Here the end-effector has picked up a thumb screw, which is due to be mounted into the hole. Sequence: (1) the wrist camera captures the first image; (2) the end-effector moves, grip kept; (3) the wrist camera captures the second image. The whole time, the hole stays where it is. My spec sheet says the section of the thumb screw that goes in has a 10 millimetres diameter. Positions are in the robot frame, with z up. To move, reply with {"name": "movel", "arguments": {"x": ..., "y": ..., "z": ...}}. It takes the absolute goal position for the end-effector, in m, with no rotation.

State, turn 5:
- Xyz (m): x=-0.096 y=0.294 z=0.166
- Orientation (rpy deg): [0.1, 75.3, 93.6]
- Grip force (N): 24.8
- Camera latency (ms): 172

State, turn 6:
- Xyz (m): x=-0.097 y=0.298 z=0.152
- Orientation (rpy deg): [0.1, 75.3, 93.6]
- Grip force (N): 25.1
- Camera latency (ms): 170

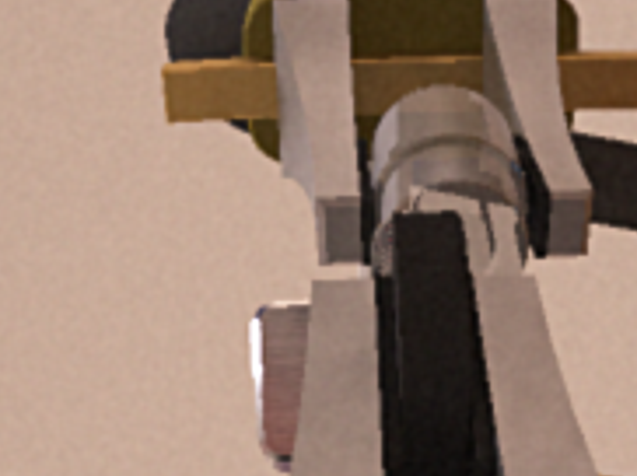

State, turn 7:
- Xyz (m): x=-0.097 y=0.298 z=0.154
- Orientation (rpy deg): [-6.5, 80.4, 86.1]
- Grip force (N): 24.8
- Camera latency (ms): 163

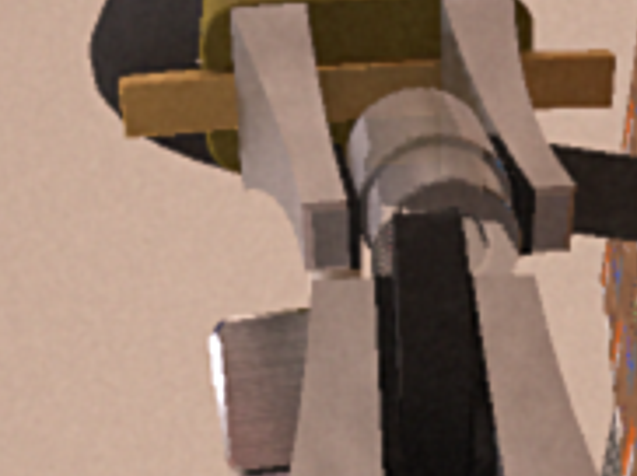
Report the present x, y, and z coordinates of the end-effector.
x=-0.097 y=0.298 z=0.154
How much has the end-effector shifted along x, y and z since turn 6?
x=0.000 y=0.000 z=0.002
